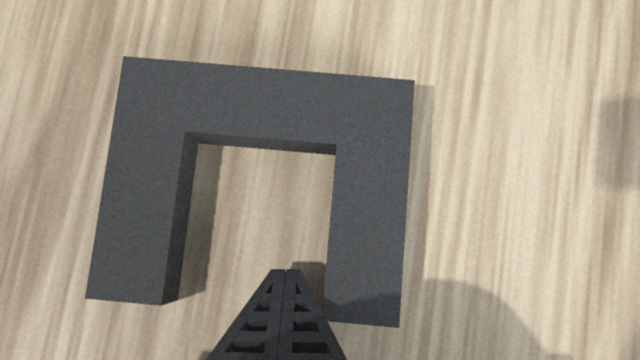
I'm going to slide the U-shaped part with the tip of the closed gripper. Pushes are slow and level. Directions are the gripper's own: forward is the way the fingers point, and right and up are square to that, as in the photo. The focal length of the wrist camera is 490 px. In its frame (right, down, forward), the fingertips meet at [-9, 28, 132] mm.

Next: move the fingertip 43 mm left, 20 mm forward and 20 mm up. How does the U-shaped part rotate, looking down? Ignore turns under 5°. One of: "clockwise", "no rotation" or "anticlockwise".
clockwise

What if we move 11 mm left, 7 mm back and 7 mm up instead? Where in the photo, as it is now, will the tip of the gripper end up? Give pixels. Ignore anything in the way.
[238, 284]

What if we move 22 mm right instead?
[367, 285]
